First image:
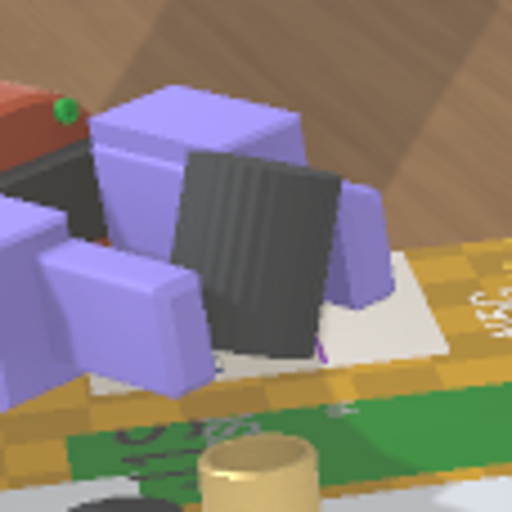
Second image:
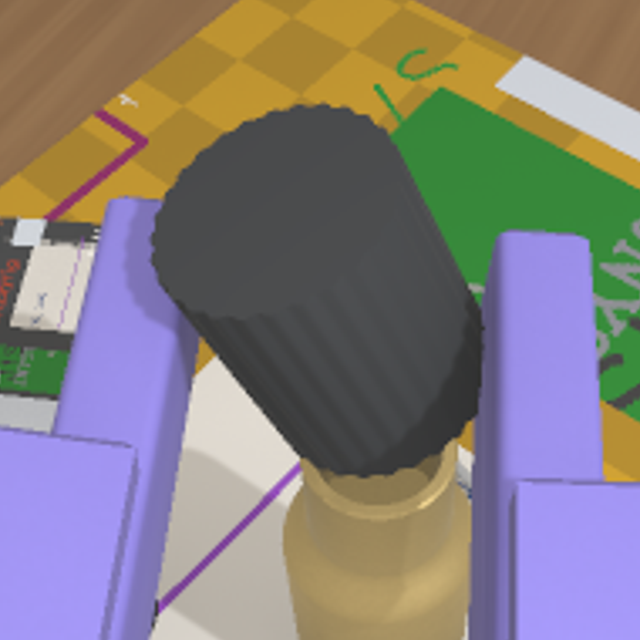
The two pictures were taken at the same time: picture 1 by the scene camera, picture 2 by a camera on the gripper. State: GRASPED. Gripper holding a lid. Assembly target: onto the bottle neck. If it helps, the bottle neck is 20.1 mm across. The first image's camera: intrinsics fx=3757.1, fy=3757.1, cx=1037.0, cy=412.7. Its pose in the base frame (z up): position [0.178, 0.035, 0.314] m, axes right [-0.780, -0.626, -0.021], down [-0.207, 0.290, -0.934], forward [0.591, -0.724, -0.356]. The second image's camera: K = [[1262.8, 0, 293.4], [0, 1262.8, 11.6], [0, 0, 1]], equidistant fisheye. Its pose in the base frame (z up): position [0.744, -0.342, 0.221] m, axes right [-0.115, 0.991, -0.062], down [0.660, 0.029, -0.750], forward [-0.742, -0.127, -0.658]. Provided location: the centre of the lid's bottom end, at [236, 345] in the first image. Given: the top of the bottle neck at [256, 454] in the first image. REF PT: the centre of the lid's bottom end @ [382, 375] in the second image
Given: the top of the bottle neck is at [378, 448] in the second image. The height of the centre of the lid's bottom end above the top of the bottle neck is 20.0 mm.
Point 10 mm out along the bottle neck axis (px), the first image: [251, 400]
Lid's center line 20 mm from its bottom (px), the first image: [255, 230]
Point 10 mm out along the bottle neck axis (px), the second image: [377, 408]
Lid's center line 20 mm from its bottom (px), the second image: [316, 274]
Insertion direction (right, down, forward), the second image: [0.06, 0.75, 0.66]
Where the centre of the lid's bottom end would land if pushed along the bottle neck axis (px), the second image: [383, 458]
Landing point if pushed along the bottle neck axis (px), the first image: [247, 453]
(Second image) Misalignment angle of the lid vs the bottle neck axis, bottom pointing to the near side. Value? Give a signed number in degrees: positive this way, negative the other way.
1
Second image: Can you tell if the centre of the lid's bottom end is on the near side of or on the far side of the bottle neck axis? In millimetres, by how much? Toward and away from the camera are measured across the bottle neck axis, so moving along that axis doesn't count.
1.6 mm to the near side
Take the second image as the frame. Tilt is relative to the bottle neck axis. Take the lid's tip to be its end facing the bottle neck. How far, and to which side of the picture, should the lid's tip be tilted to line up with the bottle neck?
19° to the left
